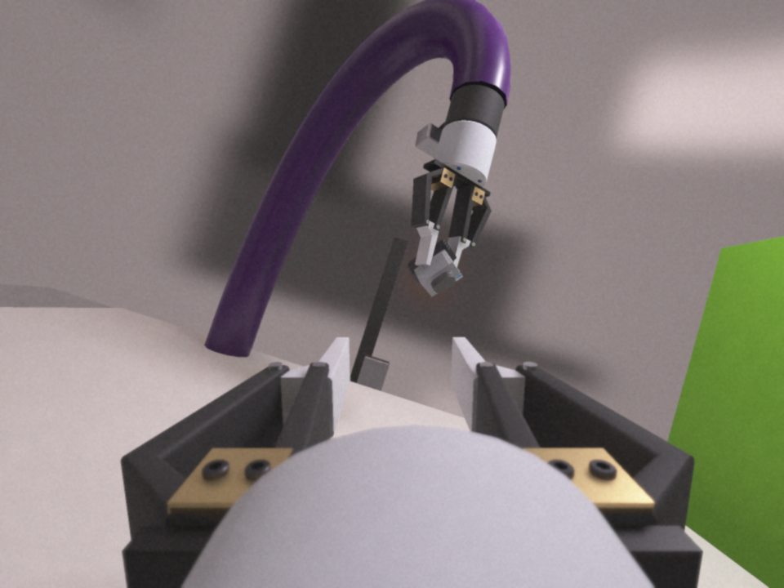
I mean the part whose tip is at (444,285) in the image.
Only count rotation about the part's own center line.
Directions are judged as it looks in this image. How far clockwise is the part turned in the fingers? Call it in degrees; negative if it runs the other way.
24

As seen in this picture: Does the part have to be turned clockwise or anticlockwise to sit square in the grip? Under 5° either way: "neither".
anticlockwise

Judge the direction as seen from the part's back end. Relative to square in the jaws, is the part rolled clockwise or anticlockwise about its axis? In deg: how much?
anticlockwise, 24°
